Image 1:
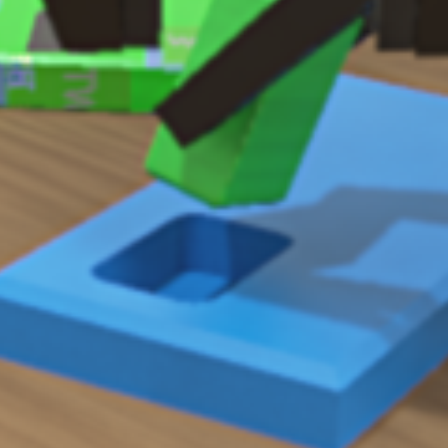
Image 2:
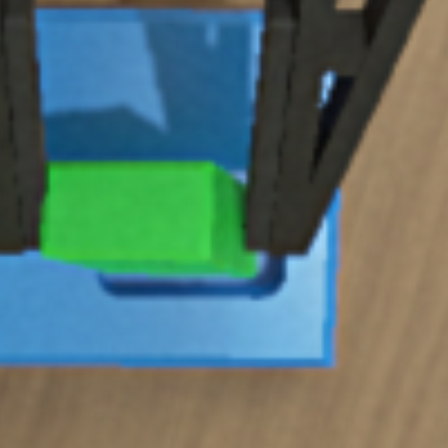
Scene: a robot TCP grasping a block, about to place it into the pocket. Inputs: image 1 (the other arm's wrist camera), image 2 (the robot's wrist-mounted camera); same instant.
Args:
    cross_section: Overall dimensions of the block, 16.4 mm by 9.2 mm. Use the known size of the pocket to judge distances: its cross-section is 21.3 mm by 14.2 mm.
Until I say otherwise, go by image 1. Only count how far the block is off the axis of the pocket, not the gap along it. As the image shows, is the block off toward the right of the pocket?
Yes

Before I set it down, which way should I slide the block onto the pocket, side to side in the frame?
Left

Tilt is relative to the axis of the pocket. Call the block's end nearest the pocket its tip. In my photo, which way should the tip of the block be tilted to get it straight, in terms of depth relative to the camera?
Away from the camera

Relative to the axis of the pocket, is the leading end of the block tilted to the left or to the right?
Left

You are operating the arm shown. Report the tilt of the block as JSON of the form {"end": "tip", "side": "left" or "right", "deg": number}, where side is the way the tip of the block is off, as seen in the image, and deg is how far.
{"end": "tip", "side": "left", "deg": 20}
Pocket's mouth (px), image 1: (194, 256)
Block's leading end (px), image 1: (213, 190)
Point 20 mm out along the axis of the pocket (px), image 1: (200, 68)
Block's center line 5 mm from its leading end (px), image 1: (232, 145)
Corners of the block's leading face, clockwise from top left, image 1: (147, 175), (213, 171), (277, 205), (213, 210)
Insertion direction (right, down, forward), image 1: [-0.06, 0.90, 0.43]
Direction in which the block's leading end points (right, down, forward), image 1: [-0.39, 0.88, 0.26]
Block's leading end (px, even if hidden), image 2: (184, 232)
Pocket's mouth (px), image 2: (192, 235)
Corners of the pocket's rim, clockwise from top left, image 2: (95, 171), (289, 174), (286, 299), (95, 297)
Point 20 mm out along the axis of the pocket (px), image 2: (198, 266)
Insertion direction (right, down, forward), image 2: [-0.04, -0.30, 0.95]
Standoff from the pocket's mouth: 7.1 mm
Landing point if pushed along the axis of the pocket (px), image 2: (182, 223)
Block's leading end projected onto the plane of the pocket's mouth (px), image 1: (211, 255)

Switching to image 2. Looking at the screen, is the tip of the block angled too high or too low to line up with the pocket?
Too low

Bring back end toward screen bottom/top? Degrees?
Toward screen bottom, 14°
